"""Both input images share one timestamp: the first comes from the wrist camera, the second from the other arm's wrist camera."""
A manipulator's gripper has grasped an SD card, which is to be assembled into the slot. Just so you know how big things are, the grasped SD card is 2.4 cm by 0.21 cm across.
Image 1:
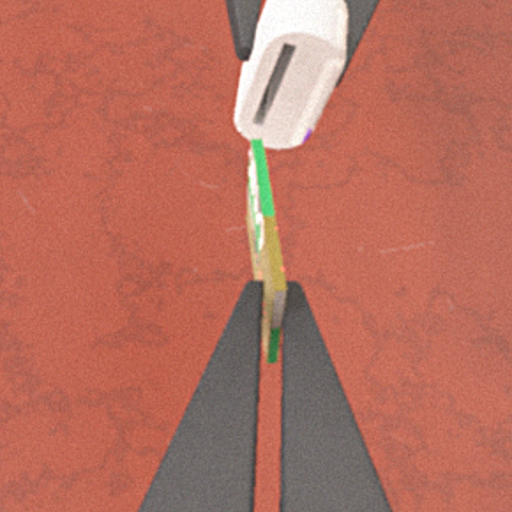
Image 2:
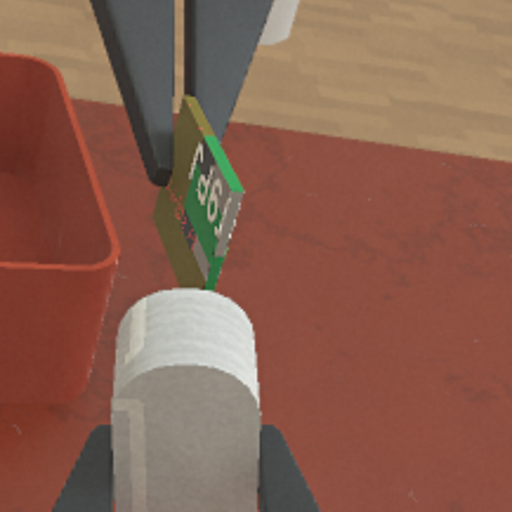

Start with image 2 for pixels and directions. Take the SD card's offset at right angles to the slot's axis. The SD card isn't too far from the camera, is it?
No, it isn't.

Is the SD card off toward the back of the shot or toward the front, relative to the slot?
Toward the front

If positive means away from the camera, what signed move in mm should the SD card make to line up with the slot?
+1.8 mm

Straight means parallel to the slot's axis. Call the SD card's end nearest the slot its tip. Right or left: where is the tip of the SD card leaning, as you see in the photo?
right

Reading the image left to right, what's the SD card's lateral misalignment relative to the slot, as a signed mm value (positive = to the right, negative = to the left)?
+1.7 mm
